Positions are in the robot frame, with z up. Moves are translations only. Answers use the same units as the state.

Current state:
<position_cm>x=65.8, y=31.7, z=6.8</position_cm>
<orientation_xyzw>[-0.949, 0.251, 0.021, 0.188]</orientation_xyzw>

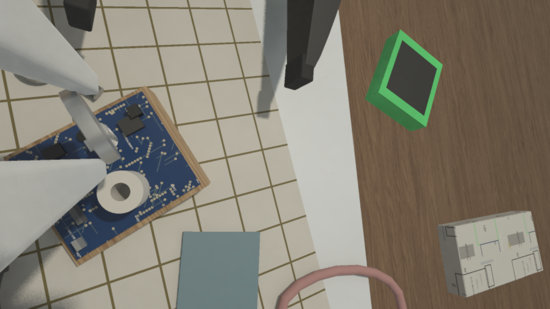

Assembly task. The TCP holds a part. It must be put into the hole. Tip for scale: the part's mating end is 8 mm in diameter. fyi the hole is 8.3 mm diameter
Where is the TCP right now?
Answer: x=65.8, y=31.7, z=6.8

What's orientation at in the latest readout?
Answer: [-0.949, 0.251, 0.021, 0.188]
